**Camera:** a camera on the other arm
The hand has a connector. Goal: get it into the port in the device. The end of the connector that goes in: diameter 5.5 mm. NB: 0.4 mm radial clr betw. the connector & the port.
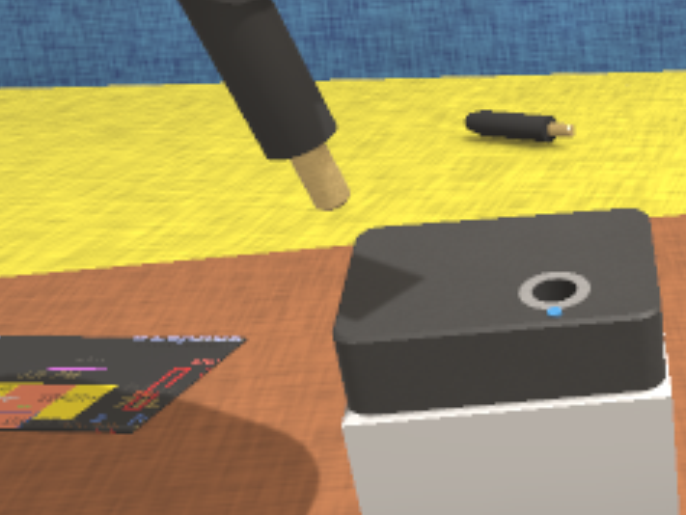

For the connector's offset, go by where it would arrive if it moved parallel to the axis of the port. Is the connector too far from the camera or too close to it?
Too far from the camera, by 25.0 mm.
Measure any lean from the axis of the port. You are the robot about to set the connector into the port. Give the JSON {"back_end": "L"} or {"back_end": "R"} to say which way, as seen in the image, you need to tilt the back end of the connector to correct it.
{"back_end": "R"}
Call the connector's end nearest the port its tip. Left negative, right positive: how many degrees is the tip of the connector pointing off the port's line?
15°
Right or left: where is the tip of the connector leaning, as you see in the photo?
right
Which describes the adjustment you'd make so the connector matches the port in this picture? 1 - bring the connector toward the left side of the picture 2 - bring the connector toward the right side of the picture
2
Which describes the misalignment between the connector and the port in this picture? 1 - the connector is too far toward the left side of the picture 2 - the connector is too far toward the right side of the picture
1
